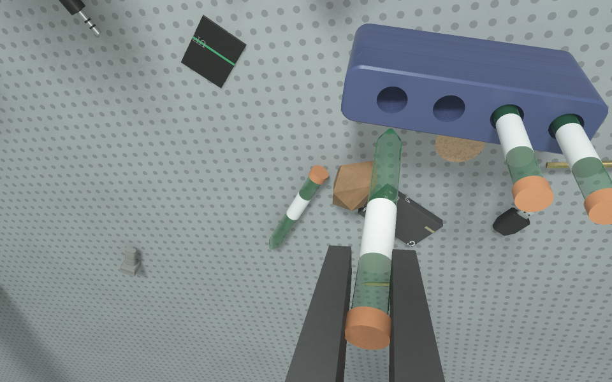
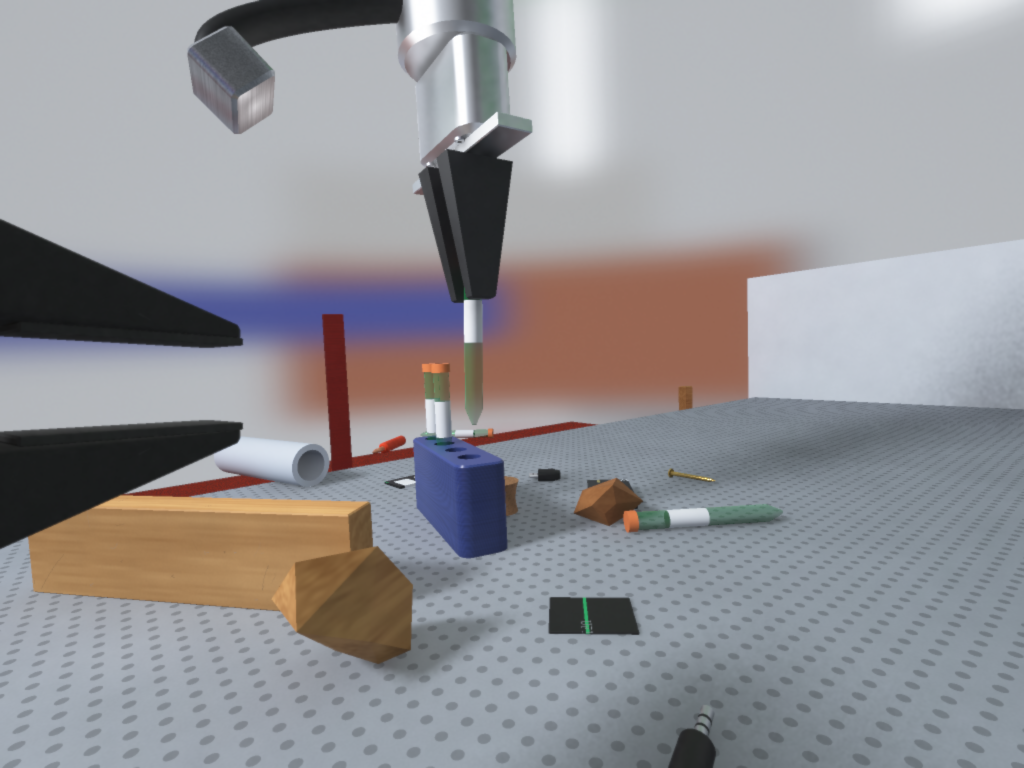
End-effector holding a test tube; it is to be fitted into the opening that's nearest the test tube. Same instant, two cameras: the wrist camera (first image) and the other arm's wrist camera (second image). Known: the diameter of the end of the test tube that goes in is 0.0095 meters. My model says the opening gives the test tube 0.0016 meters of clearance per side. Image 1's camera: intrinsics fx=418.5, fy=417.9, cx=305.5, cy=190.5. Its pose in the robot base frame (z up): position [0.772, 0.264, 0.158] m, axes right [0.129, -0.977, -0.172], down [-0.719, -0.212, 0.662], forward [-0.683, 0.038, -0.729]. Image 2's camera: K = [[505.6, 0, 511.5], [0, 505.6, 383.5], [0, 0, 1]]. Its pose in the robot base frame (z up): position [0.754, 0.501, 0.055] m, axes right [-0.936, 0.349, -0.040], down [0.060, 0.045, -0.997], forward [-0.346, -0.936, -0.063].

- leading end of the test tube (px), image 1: (390, 130)
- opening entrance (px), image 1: (392, 100)
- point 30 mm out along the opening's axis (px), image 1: (390, 141)
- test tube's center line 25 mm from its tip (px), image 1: (385, 171)
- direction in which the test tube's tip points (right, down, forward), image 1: [0.21, -0.67, 0.71]
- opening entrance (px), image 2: (469, 456)
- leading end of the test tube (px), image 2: (474, 424)
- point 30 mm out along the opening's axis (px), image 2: (466, 400)
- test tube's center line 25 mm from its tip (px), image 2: (473, 377)
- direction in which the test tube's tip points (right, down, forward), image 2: [0.00, 1.00, 0.09]
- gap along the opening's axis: 16.7 mm
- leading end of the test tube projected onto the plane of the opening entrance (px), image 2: (475, 455)
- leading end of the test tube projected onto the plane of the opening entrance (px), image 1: (391, 108)
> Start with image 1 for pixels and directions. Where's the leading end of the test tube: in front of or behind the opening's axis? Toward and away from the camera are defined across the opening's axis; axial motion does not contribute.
behind
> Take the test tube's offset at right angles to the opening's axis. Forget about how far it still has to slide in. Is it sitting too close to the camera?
No
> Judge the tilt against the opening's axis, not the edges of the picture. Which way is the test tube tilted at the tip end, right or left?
Right
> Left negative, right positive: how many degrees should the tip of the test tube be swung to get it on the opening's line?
-2.3°
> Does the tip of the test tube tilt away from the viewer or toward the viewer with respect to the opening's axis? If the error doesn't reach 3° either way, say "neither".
neither
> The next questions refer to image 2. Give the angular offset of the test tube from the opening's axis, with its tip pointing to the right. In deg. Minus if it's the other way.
-2.0
